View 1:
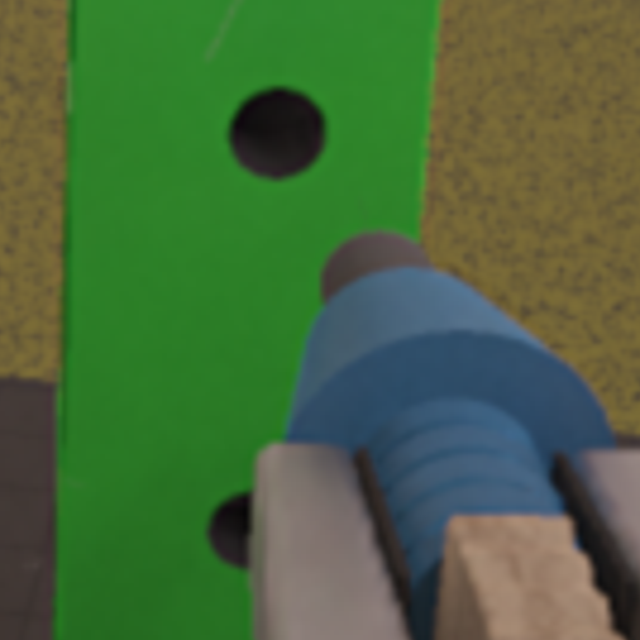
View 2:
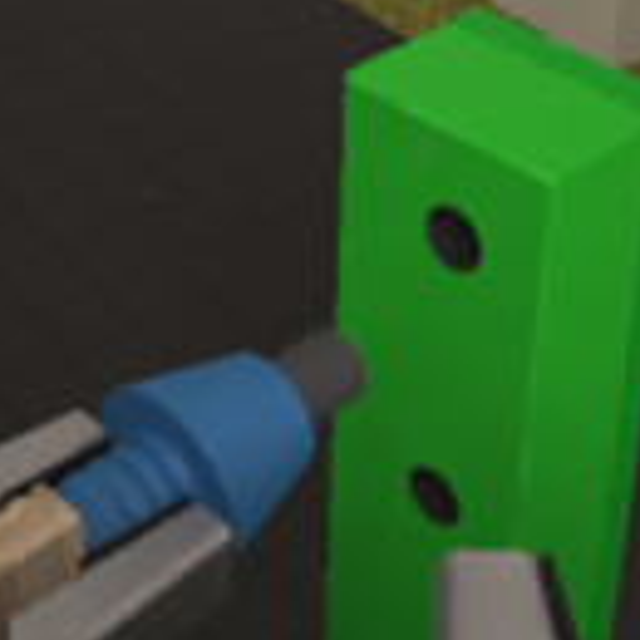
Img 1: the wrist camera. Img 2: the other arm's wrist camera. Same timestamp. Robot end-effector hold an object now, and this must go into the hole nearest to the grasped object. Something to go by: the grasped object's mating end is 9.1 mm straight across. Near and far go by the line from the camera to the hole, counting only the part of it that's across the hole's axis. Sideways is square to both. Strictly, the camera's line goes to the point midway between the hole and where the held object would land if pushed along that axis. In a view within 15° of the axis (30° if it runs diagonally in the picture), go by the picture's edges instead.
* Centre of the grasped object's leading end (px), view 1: (375, 278)
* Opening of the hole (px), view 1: (277, 134)
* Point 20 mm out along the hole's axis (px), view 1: (306, 221)
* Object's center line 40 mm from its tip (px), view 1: (496, 616)
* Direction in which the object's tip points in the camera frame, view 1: [0.01, -0.33, 0.94]
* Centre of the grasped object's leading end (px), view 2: (340, 361)
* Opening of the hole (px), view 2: (453, 239)
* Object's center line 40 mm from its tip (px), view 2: (67, 547)
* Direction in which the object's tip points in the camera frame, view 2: [0.72, -0.38, 0.57]
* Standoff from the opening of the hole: 25.1 mm
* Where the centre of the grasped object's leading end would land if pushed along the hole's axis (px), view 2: (482, 273)
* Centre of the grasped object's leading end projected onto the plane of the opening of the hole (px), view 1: (329, 160)

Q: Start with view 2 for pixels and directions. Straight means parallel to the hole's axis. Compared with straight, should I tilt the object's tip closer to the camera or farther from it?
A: Farther from the camera.

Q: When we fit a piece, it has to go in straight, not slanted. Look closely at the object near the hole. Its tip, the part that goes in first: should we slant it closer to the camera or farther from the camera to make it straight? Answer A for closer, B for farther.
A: B

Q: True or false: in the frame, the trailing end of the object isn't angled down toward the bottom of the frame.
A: False

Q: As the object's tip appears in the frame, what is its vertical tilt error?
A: Tip tilted up

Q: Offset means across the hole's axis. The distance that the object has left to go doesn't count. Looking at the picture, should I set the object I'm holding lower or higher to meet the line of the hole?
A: higher

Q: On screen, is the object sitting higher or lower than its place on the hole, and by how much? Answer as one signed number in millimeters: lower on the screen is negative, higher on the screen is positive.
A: -5.5 mm

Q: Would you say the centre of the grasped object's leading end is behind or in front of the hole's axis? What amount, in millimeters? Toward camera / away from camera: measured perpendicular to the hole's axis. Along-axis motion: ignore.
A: In front, 1.3 mm

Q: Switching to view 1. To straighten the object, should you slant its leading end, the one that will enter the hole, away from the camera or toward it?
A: away
